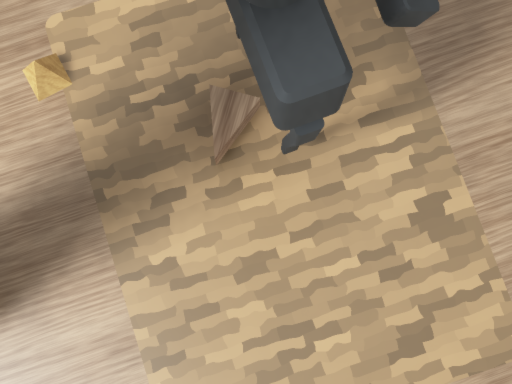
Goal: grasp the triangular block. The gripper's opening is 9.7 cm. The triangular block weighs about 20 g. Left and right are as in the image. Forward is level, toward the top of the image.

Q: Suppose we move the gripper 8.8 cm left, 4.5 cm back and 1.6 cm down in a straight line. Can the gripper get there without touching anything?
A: Yes.
